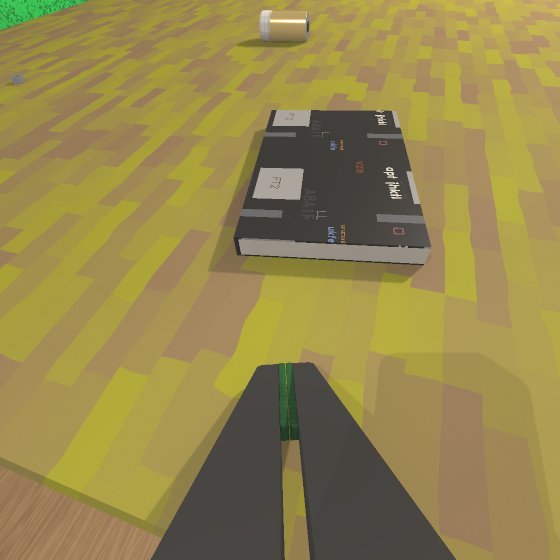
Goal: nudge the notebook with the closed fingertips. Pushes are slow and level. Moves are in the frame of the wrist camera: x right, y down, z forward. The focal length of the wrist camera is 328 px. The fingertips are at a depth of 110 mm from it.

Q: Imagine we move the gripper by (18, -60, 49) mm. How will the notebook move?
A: It slides along with almost no turn.

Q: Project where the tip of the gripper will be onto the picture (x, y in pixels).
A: (320, 217)

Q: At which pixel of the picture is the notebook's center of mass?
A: (330, 170)

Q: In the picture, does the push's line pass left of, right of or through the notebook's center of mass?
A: Through it
